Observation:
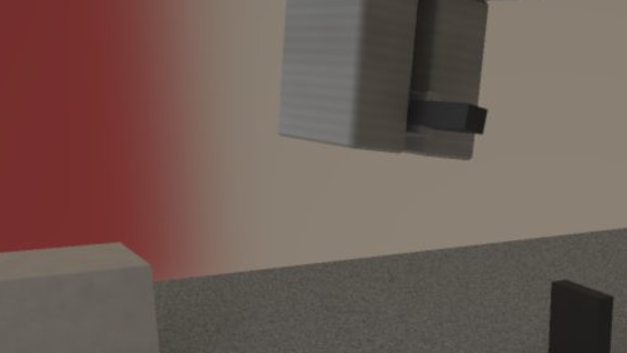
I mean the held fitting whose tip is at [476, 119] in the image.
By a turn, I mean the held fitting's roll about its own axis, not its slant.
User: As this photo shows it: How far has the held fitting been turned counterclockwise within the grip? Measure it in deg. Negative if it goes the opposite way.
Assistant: -7
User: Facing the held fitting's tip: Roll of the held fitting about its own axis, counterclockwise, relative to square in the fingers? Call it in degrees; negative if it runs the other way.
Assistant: -7
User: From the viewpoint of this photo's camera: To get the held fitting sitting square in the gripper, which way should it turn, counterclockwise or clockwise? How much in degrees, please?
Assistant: counterclockwise, 7°
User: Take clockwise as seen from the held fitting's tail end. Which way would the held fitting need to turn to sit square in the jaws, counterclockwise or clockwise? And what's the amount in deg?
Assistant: clockwise, 7°
